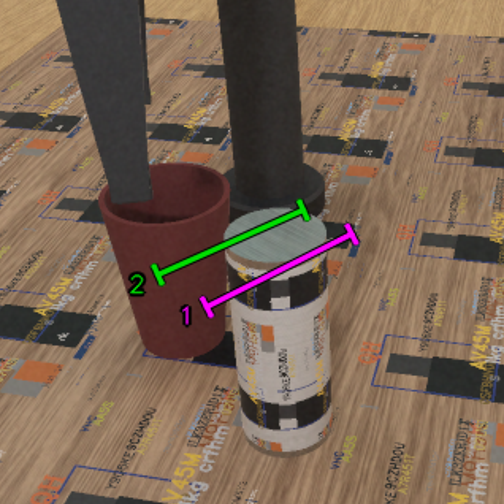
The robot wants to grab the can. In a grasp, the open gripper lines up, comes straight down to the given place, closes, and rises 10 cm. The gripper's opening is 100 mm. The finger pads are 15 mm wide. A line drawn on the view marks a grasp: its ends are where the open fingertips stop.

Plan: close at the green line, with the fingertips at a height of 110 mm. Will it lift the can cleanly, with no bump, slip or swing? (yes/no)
no
